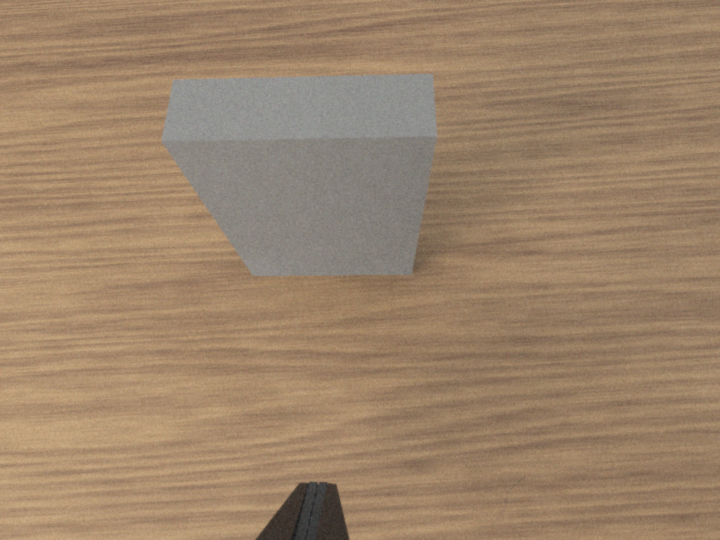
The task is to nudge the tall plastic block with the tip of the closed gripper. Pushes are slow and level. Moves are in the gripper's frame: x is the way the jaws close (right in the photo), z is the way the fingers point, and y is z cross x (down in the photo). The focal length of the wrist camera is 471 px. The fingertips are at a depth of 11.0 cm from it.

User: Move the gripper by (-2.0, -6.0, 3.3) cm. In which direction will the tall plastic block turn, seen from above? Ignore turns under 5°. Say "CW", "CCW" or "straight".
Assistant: CW

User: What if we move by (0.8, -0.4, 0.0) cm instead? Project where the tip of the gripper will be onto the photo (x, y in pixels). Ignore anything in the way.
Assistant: (353, 476)

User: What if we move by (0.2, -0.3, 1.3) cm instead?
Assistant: (331, 449)
